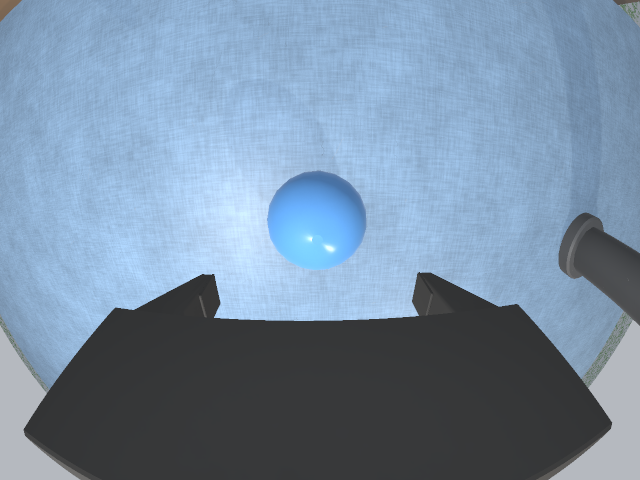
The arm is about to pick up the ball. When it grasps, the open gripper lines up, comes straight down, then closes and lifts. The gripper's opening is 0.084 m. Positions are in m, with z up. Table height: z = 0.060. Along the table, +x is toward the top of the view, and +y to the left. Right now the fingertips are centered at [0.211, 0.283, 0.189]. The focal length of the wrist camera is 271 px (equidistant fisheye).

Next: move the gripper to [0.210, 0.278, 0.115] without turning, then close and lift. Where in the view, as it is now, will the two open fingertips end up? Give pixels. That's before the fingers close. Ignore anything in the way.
[258, 228] and [384, 227]

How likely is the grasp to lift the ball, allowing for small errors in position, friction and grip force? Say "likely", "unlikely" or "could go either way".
could go either way

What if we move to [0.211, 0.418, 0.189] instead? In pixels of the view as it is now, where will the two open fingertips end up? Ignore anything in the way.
[40, 273] and [125, 283]

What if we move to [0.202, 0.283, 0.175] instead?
[229, 286] and [402, 285]

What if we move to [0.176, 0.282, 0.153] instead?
[247, 304] and [387, 303]

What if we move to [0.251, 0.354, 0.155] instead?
[116, 188] and [252, 177]

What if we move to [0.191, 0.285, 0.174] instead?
[229, 304] and [394, 303]

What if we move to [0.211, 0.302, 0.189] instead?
[179, 287] and [371, 289]

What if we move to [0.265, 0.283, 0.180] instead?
[207, 156] and [422, 155]

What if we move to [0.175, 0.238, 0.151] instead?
[321, 304] and [450, 298]
